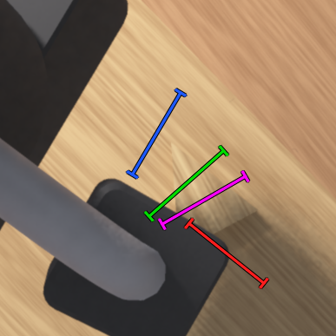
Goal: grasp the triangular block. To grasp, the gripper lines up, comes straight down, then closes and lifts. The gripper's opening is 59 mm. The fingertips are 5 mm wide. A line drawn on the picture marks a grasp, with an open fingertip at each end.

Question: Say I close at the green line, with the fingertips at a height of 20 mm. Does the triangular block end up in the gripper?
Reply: No.
